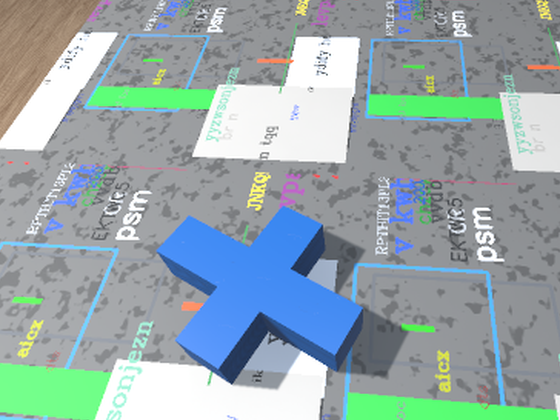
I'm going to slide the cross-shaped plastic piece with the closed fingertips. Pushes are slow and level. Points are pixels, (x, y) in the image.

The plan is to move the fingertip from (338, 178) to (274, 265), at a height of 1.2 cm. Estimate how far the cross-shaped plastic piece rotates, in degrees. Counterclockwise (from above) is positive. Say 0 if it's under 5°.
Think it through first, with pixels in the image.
In the image, it goes mostly down.
The center of mass is at (259, 289).
The push's line passes through the center of mass.
Pushing down, through the center of mass, slides it with almost no turn.
Answer: 0
